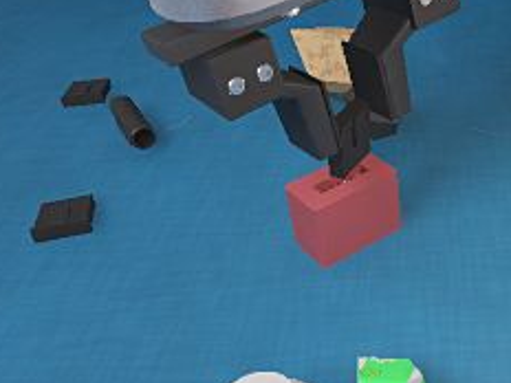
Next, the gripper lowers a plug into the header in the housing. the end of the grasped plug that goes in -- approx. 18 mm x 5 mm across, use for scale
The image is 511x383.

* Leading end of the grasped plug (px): [350, 163]
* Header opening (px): [340, 178]
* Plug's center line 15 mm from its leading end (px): [348, 122]
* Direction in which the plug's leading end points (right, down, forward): [0.00, 0.85, 0.52]
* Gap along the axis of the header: 8.4 mm
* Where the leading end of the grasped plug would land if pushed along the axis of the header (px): [353, 185]
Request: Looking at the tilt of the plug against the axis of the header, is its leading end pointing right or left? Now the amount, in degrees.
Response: Left, 4.2°
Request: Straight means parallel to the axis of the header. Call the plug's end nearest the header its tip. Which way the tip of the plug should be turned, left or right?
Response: It should be turned to the right.
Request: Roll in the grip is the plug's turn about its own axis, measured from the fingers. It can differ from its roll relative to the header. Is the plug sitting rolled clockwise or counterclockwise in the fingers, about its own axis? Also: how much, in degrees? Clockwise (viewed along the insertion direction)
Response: Counterclockwise, 27.3°
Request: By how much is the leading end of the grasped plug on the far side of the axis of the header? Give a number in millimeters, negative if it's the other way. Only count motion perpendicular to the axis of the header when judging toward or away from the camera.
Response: -5.4
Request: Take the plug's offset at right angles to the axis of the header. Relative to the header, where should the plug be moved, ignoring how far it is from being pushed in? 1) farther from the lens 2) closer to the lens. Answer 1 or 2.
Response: 1
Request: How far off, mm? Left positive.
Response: -3.7 mm
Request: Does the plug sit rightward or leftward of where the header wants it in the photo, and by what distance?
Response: Rightward, 3.7 mm
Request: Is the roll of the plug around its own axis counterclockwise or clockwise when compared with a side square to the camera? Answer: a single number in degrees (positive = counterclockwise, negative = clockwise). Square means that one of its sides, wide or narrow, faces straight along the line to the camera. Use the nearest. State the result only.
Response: -29.9
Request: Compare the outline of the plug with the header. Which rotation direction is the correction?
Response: Clockwise
